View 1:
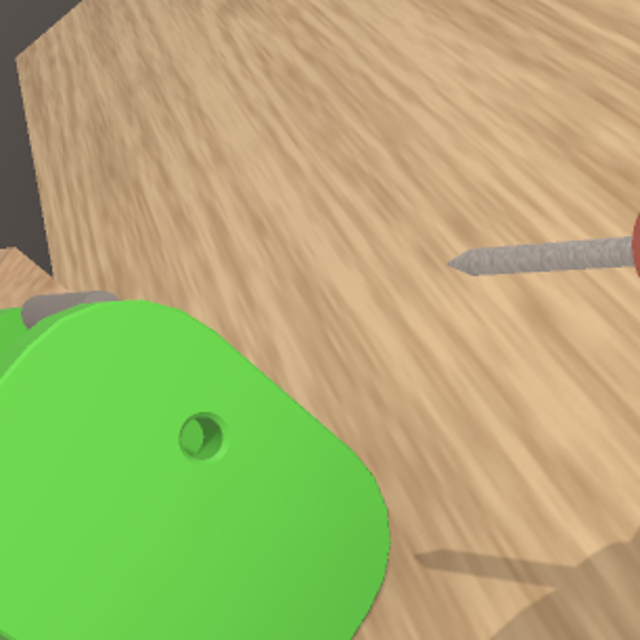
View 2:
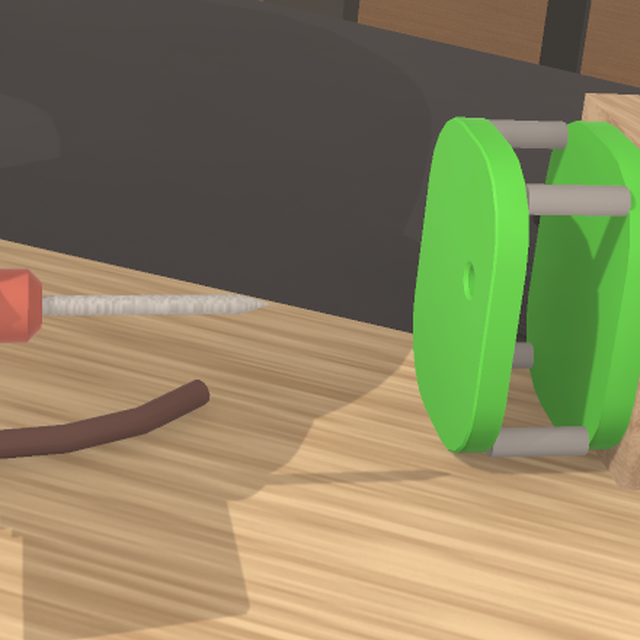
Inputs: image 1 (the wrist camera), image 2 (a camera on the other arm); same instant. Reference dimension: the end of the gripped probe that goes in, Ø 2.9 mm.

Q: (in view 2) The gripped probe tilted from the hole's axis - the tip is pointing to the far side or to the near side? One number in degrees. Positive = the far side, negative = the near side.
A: 0
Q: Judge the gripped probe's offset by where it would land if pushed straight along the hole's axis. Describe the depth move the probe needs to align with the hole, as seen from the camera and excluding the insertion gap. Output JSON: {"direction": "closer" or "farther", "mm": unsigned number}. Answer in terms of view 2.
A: {"direction": "farther", "mm": 22}
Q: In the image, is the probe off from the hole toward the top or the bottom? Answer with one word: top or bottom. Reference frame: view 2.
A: bottom
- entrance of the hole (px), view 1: [204, 438]
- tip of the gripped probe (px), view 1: [448, 264]
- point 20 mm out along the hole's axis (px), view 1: [291, 444]
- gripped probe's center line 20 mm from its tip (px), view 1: [569, 255]
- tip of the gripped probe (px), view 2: [268, 304]
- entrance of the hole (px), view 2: [469, 280]
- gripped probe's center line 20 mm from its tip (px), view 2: [132, 304]
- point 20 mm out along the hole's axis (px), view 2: [353, 280]
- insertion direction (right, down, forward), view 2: [0.97, 0.02, 0.25]
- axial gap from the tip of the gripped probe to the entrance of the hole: 0.038 m
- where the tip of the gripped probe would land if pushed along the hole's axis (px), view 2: [510, 303]
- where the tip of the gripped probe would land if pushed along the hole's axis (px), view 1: [268, 277]
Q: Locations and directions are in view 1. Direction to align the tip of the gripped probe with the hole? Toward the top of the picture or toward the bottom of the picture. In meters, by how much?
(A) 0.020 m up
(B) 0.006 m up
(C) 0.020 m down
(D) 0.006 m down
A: C
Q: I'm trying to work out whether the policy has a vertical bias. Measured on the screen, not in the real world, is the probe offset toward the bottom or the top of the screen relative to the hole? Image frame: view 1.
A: Top
